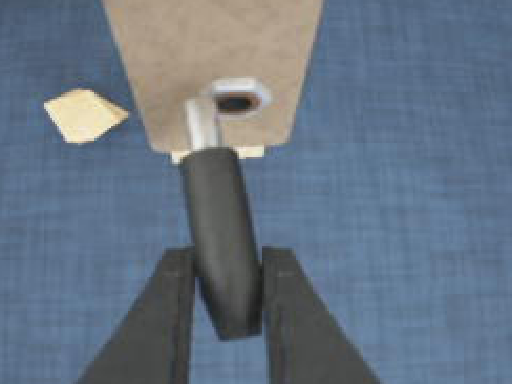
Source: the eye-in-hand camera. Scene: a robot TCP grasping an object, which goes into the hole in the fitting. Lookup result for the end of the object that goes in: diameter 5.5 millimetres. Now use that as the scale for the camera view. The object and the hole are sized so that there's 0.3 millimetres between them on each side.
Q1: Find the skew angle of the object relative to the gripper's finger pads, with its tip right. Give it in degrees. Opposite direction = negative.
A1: -10.1
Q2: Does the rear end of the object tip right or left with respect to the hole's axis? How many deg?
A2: right, 5.8 degrees
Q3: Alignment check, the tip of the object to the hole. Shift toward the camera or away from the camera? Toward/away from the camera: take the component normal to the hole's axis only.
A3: away
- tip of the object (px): (198, 99)
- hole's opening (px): (234, 103)
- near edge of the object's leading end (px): (197, 94)
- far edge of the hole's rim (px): (234, 111)
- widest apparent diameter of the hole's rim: 34 px
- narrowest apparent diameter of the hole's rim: 16 px
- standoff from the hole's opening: 2 mm
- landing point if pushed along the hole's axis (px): (197, 91)
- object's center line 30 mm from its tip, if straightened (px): (210, 278)
